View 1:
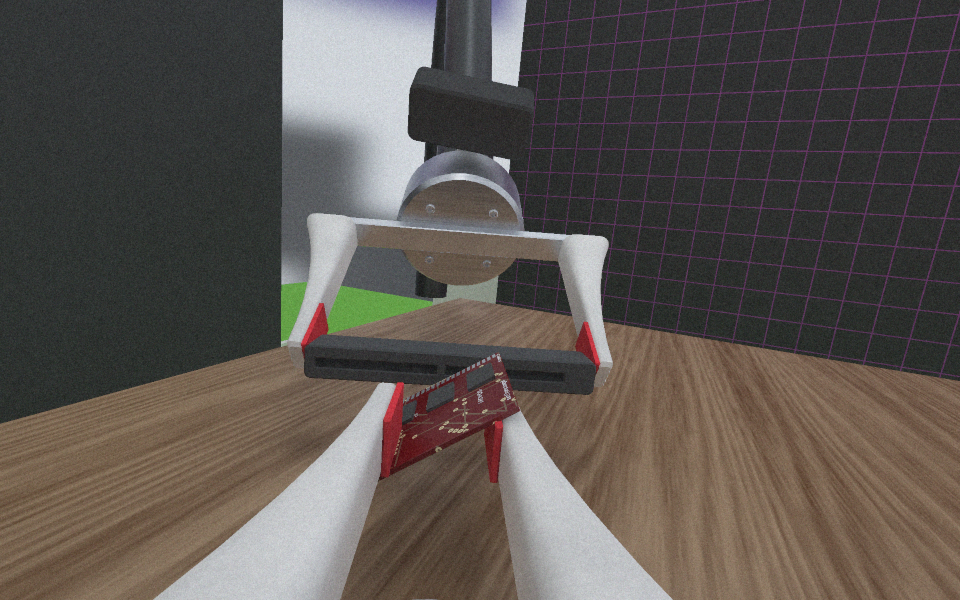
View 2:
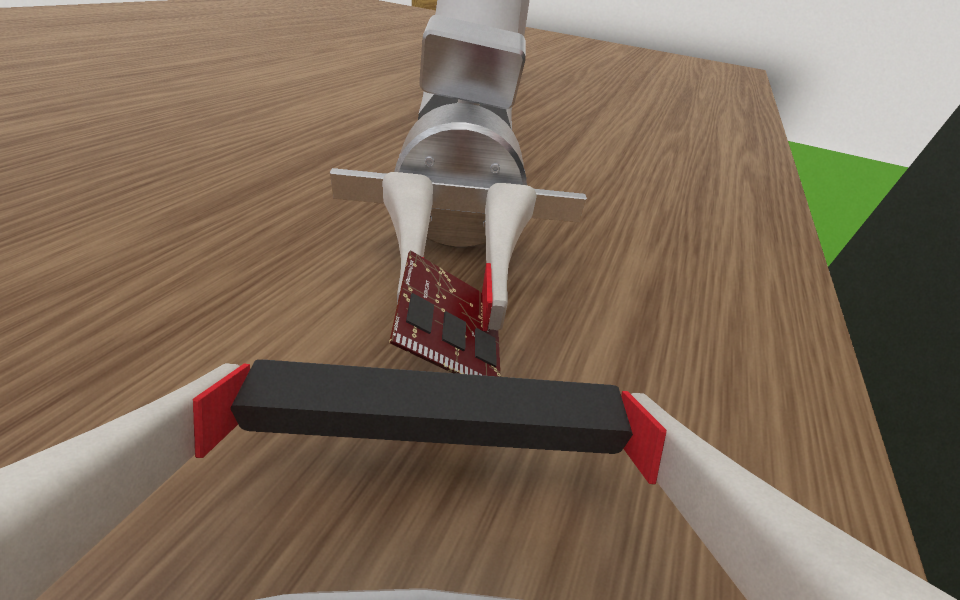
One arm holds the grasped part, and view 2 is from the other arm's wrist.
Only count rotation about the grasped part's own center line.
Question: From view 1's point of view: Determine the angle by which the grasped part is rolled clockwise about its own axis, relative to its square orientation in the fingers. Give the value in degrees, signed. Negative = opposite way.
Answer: -32

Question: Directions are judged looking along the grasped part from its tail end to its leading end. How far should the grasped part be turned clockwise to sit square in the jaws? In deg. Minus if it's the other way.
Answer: +32
